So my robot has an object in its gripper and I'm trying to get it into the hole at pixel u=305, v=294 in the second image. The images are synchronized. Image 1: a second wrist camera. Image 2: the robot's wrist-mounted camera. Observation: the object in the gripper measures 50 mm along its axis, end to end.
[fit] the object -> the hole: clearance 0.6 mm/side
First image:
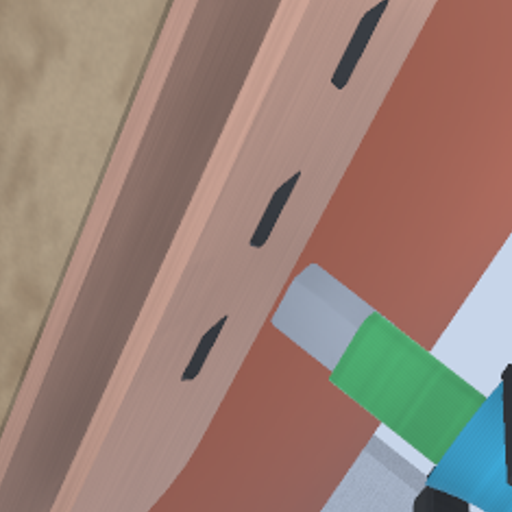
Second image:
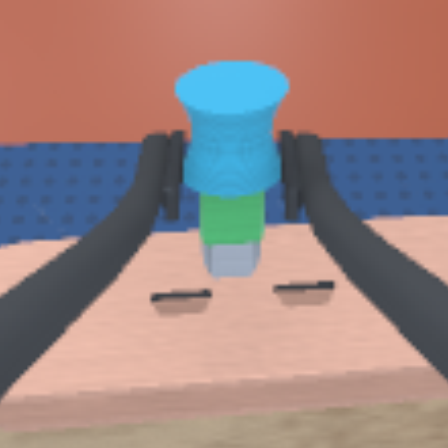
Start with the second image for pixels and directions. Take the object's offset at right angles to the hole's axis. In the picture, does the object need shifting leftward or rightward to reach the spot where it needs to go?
It needs shifting rightward.
